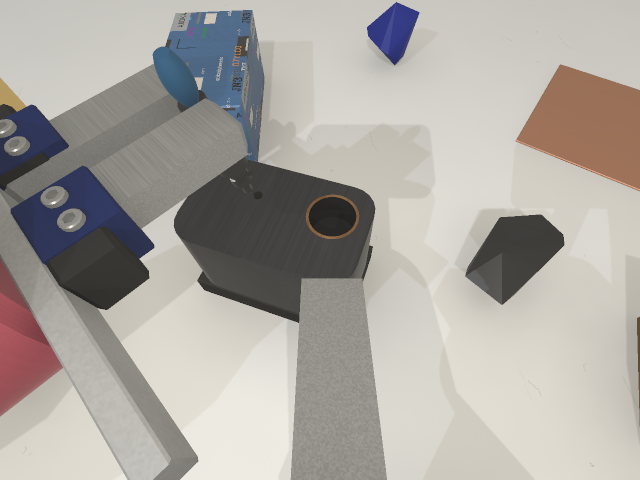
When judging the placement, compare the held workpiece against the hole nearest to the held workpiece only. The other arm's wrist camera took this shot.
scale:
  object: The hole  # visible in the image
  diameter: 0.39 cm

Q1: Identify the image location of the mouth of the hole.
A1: [257, 195]

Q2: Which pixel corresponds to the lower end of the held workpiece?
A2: [249, 191]

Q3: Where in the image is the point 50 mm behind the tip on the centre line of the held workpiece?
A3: [190, 98]

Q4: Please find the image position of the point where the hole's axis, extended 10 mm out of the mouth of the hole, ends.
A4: [253, 178]

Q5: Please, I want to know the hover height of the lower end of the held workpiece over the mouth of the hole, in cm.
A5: 0.36 cm

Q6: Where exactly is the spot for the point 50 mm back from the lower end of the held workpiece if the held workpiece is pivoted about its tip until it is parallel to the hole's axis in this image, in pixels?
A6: [212, 75]

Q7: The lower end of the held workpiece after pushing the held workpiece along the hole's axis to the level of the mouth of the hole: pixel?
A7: [251, 197]

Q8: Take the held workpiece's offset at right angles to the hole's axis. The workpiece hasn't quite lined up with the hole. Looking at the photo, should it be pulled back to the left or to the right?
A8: It should be pulled back to the right.

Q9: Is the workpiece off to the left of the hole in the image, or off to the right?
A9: It's off to the left.

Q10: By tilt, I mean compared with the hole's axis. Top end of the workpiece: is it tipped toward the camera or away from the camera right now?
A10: toward

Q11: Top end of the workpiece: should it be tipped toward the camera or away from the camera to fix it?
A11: away
